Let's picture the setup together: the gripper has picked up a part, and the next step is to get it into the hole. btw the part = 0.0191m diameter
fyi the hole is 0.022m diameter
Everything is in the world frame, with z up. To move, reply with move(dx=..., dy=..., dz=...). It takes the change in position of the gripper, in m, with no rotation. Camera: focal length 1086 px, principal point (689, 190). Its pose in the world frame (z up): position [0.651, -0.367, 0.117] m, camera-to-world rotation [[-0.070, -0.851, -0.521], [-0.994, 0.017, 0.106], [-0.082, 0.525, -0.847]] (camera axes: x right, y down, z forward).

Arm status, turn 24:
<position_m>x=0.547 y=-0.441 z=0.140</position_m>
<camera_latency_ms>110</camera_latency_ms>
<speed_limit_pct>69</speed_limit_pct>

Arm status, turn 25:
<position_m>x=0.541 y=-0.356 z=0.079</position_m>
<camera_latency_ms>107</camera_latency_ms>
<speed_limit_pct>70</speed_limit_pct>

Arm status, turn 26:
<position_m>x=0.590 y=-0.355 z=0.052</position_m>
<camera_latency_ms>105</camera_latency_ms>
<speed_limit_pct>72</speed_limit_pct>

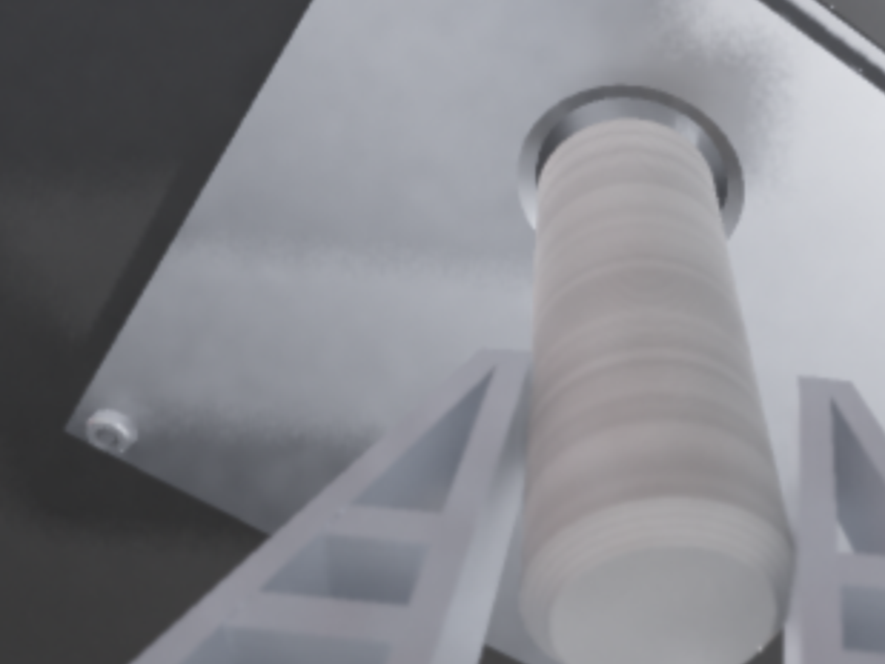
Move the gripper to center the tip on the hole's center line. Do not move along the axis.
move(dx=-0.002, dy=0.000, dz=0.000)
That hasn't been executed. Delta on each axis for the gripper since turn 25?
x=0.049 y=0.001 z=-0.027
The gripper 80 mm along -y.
move(dx=0.000, dy=-0.080, dz=0.000)
